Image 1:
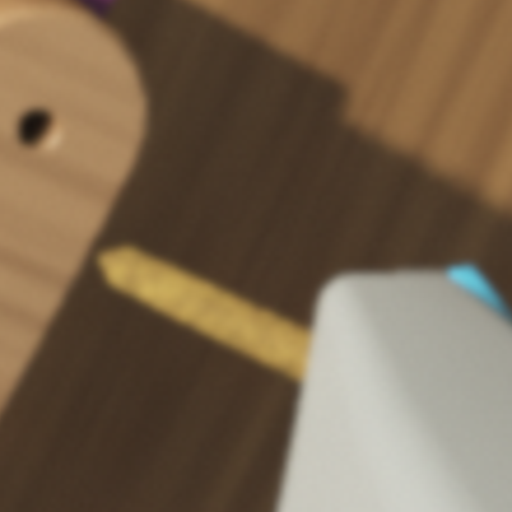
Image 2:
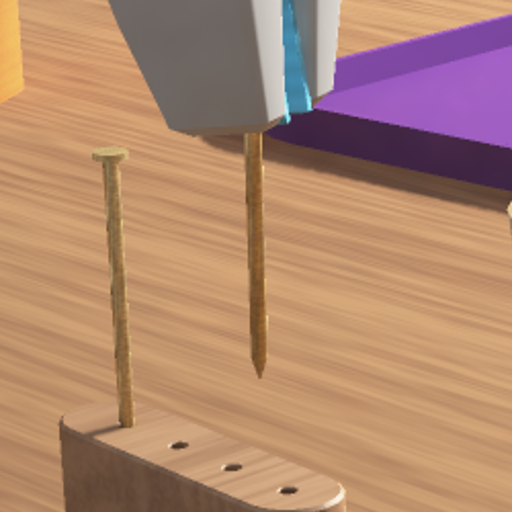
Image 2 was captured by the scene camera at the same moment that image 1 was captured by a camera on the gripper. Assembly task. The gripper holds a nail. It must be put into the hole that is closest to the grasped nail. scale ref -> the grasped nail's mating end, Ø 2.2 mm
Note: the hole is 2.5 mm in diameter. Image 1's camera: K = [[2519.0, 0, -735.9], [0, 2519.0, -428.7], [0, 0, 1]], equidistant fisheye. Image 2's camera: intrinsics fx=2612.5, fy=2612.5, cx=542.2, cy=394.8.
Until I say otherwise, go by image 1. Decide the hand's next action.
Tilt the nail's tail end 9.1° left and 5.4° down in the image, pivoting on its leading end. Shift the nail 3 mm up in the image. Then guide it straight in.
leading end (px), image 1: x=101, y=256
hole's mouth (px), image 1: x=38, y=129
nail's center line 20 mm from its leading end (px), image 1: x=262, y=335
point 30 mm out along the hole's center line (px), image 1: x=169, y=277
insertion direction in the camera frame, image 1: [0.07, -0.04, 1.00]
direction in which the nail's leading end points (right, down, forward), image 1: [-0.09, 0.06, 0.99]
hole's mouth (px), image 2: x=287, y=490
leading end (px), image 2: x=260, y=378
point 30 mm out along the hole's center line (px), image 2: x=279, y=279
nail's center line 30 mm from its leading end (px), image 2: x=254, y=176
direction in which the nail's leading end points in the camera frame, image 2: [-0.03, 0.86, 0.51]
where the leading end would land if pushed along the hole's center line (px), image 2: x=264, y=487
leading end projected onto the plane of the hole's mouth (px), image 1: x=39, y=181
